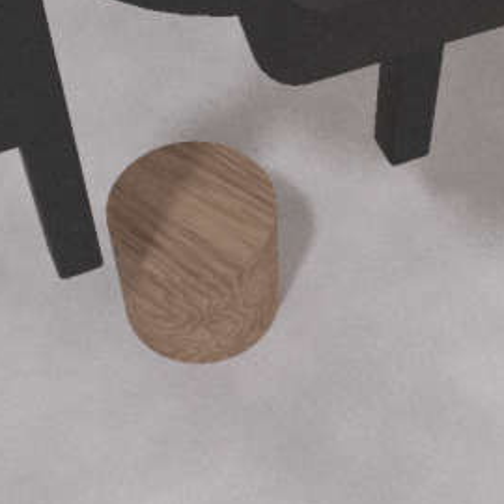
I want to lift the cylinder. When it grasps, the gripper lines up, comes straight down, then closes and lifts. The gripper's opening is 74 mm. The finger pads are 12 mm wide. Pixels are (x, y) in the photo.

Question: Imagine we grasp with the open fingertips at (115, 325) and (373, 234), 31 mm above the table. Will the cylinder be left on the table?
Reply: Yes.
